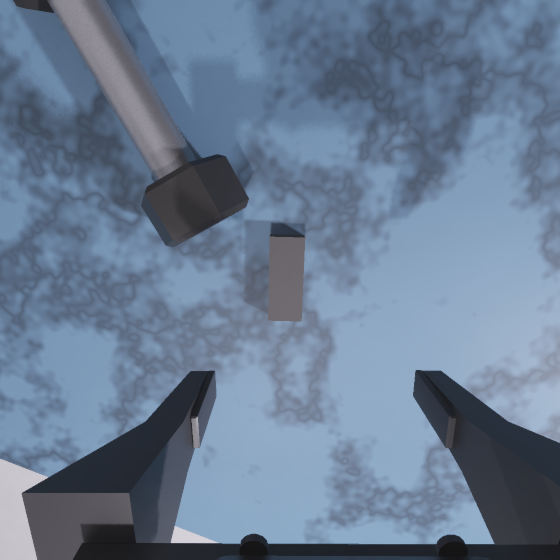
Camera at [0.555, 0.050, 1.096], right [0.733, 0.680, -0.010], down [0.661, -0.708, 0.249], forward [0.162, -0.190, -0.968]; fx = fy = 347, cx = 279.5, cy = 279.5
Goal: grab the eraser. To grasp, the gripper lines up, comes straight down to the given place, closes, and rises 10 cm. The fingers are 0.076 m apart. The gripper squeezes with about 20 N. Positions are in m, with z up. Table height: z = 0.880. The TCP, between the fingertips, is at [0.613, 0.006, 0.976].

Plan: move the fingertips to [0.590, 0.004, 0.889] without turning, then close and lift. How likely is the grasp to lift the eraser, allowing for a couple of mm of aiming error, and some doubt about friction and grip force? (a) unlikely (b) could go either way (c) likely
b

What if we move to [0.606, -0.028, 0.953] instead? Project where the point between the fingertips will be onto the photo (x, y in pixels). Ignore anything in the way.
[249, 395]

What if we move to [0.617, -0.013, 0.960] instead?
[287, 397]

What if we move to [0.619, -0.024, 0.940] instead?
[276, 389]

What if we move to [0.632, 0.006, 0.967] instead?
[345, 399]

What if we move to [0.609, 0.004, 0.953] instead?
[302, 352]

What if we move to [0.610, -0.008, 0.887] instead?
[284, 319]

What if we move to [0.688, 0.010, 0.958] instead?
[433, 455]

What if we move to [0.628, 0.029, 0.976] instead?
[386, 367]
